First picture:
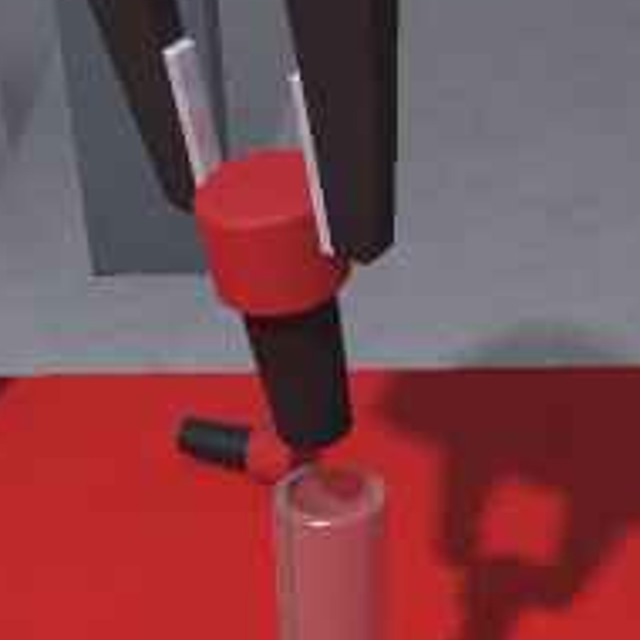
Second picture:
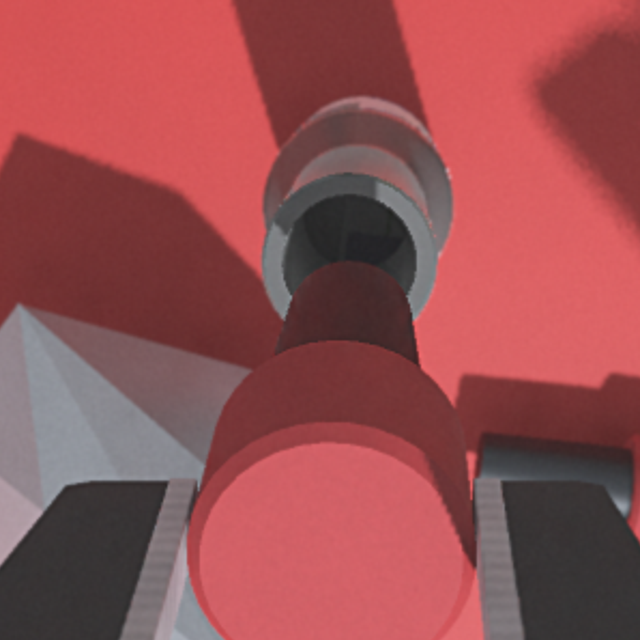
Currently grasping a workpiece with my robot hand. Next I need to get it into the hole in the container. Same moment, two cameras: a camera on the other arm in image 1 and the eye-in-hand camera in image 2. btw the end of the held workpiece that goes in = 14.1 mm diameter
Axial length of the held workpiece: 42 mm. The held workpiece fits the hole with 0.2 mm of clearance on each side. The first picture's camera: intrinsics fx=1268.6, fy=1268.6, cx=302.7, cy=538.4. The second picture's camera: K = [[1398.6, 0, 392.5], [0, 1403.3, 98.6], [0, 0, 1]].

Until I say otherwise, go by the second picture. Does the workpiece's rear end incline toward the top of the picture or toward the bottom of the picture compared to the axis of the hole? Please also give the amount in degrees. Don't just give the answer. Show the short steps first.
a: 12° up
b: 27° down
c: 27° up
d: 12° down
Tip at (349, 320)
30 mm back along its center line: (338, 474)
If it were straight, that would be at (340, 396)
The difference has a component of 79.5 px toward the bottom of the picture
At about 13.21 px/mm, that's 79.5 / 13.21 = 6.0 mm
Its rear end leans asin(6.0 / 30) = 12° that way, so its tip points toward the top of the picture
Answer: d

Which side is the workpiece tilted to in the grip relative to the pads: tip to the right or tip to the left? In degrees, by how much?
0°

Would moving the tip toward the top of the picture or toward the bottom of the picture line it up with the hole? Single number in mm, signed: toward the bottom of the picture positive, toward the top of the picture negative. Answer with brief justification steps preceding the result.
Tip at (349, 320), hole at (349, 261)
Gap along the axis ≈ 14.2 mm
Pushed straight in, it lands at (353, 294)
Its miss has a component of 33.0 px toward the bottom of the picture
Scale that way ≈ 9.37 px/mm
Offset = 33.0 / 9.37 = 3.5 mm
Answer: -3.5

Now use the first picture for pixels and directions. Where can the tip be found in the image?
(315, 426)

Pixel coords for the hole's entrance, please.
(329, 491)

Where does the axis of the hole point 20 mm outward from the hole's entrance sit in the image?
(326, 383)

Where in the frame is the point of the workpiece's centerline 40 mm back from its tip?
(266, 197)

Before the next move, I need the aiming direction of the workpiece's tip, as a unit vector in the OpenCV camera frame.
[0.17, 0.71, 0.68]

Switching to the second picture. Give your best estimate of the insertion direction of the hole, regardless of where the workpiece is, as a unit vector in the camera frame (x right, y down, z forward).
[-0.01, -0.03, 1.00]

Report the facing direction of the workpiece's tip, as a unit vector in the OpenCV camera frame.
[0.00, -0.23, 0.97]

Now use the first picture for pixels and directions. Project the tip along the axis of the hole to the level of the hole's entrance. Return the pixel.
(317, 501)

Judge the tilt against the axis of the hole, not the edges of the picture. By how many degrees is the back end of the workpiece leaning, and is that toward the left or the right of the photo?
8°, toward the left.

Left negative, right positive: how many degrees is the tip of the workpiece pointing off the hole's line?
8°
